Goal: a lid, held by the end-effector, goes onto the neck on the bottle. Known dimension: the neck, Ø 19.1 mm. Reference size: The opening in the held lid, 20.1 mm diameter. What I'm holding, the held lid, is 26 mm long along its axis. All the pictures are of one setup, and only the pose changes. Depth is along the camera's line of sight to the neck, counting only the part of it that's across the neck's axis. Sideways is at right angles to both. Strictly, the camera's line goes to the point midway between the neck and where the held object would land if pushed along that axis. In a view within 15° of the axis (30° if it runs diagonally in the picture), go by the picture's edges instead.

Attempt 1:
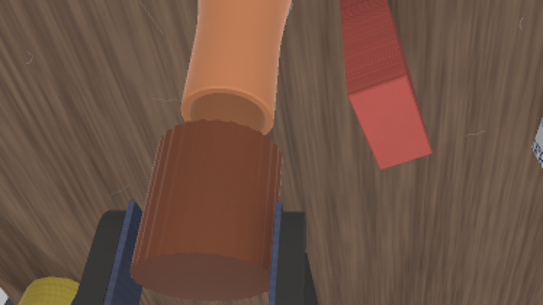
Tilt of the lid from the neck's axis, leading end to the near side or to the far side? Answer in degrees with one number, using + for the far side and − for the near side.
0

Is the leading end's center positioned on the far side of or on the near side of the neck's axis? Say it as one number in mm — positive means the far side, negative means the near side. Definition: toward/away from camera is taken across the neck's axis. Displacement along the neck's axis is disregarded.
0.0
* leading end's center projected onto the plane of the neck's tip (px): x=228, y=117

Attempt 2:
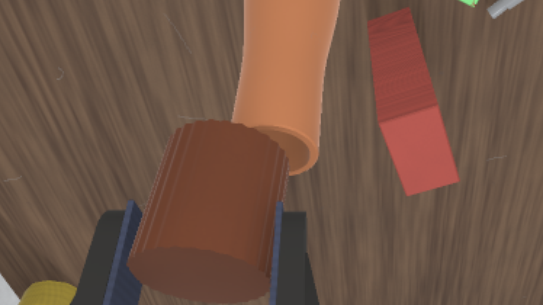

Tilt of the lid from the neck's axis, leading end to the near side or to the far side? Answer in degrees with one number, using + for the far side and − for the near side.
1

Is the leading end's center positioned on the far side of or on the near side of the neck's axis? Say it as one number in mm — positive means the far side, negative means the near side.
-0.9
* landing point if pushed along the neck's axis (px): x=232, y=143

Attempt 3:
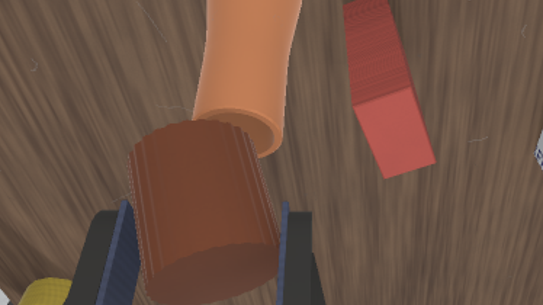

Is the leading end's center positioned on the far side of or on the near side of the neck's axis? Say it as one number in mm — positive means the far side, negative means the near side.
-0.7
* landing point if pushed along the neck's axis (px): x=199, y=127

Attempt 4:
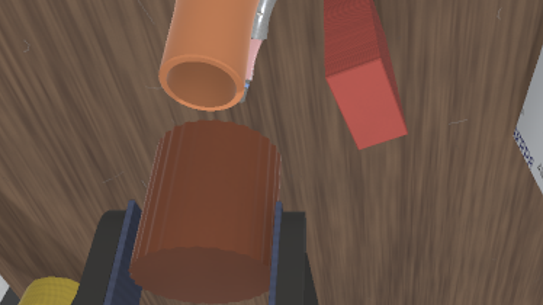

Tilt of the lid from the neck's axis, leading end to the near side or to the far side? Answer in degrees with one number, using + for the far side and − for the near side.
4

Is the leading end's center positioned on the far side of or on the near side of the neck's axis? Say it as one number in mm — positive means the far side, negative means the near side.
-6.5
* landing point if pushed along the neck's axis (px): x=233, y=73

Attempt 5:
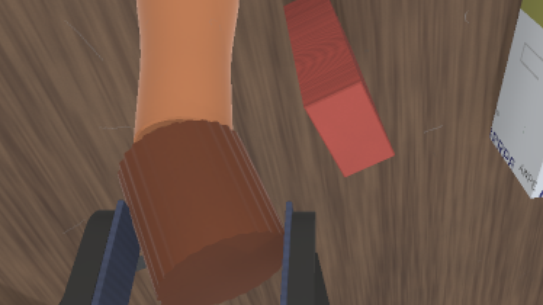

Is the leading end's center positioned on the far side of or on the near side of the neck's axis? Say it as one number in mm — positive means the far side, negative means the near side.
-0.2
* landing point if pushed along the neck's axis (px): x=184, y=147

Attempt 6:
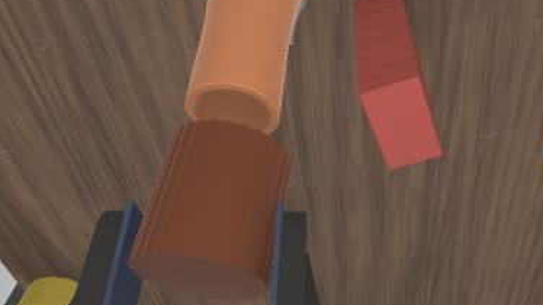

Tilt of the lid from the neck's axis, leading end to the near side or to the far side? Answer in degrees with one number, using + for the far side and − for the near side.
-2

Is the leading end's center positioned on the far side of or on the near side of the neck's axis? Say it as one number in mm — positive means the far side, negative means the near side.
1.7
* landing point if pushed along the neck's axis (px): x=239, y=120

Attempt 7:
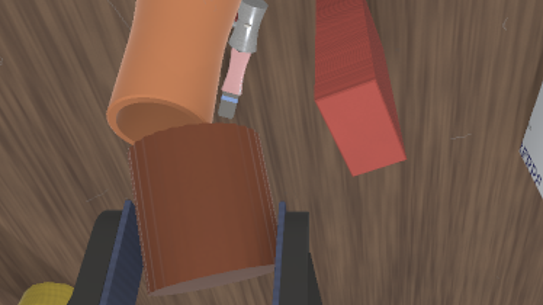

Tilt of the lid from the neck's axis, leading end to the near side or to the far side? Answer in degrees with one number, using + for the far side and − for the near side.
-12
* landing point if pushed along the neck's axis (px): x=200, y=128

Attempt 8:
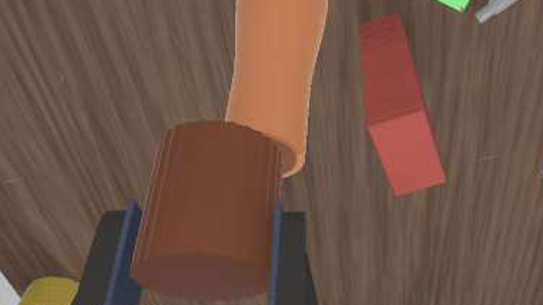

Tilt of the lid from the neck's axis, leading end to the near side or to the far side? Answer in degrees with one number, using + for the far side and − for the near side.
-1

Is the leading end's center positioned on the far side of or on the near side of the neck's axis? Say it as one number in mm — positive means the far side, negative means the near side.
-8.8
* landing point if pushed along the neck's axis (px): x=227, y=128
